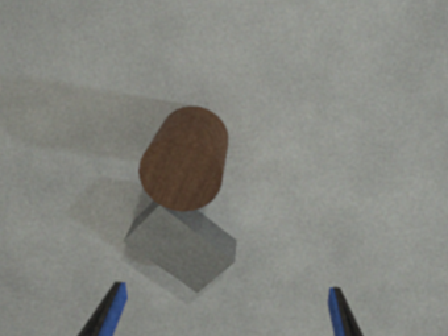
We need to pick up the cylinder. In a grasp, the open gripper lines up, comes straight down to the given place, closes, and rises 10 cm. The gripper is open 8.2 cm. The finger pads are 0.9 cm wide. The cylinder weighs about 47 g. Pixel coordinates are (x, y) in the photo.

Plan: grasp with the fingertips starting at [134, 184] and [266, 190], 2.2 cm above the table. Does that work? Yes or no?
No
